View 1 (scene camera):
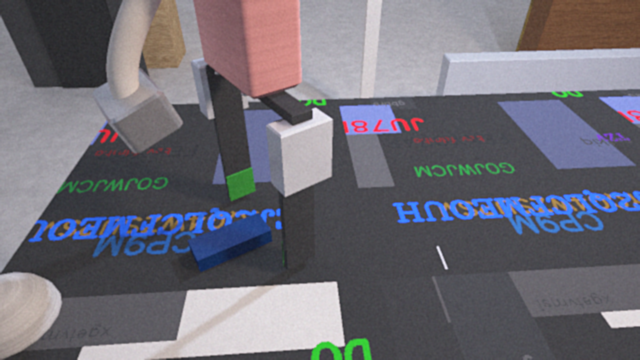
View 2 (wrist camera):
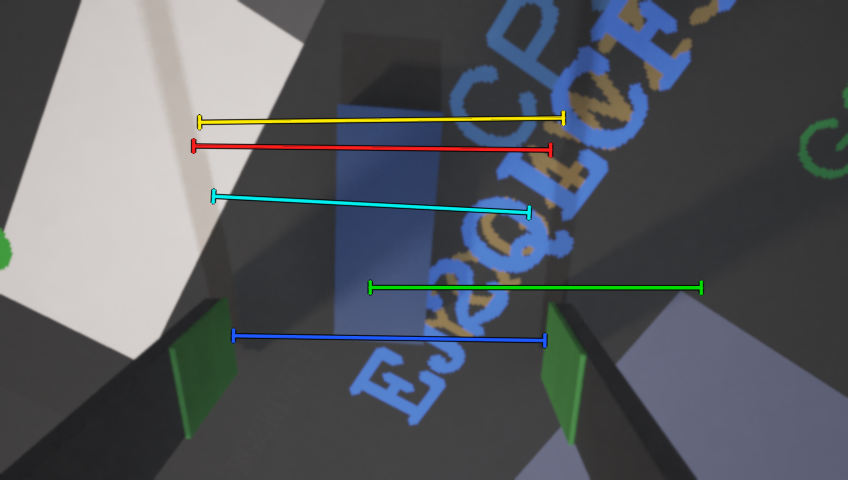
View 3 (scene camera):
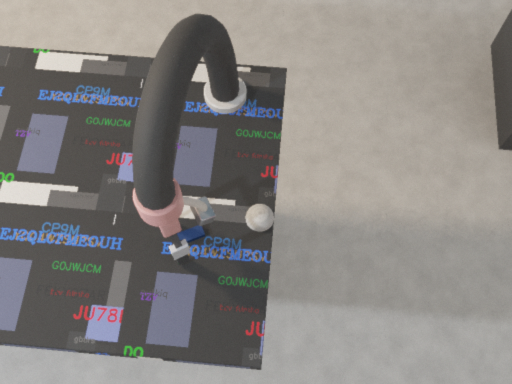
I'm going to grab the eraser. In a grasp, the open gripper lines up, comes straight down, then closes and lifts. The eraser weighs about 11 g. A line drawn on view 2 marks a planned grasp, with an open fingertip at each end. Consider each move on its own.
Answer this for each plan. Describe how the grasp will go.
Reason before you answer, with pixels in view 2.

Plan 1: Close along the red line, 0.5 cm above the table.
Open fingertips: (193, 146) and (550, 150)
Way in: clear.
The fingers overlap it by 0.7 cm from their tips.
Width at the pads: 2.2 cm
Once gripped, the pads press on it head-on.
Weight: about 11 g
Center of mass: (386, 227), 1.9 cm horizontally from the middle of where it's gripped
The pads can hold that.
Answer: It's held firmly, and lifts cleanly.

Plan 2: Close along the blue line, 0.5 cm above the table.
Open fingertips: (233, 335) and (544, 340)
Way in: clear.
The fingers overlap it by 0.7 cm from their tips.
Width at the pads: 2.1 cm
Once gripped, the pads press on it head-on.
Weight: about 11 g
Center of mass: (386, 227), 2.5 cm horizontally from the middle of where it's gripped
The pads can hold that.
Answer: It's held firmly, and lifts cleanly.
